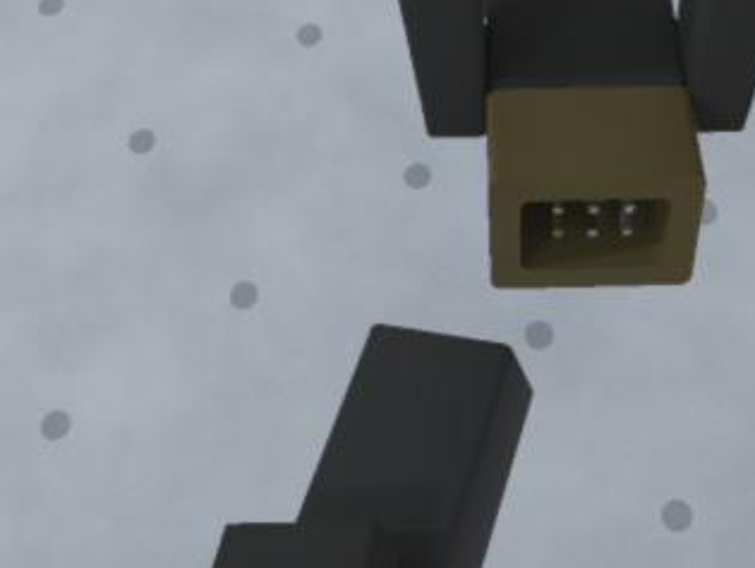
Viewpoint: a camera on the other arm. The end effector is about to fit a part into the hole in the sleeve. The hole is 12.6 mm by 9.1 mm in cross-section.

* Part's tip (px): (454, 356)
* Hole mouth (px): (594, 235)
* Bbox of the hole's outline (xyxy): [519, 197, 673, 270]
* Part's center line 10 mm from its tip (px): (413, 477)
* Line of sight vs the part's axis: 68.5 degrees
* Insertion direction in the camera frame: [-0.04, -0.70, 0.71]
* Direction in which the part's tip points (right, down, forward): [0.27, -0.79, 0.56]
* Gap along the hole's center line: 10.1 mm
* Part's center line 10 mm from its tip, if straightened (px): (452, 472)
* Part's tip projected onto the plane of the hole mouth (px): (456, 256)

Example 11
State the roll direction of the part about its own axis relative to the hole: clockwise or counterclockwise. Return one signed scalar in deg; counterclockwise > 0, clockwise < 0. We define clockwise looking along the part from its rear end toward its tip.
12.1

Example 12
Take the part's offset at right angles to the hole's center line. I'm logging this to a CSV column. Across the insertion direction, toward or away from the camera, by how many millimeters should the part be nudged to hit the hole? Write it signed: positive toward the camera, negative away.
2.2

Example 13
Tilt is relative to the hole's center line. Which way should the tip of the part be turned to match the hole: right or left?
Left

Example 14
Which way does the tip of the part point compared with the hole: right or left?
Right

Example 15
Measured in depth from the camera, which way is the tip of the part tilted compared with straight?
Toward the camera
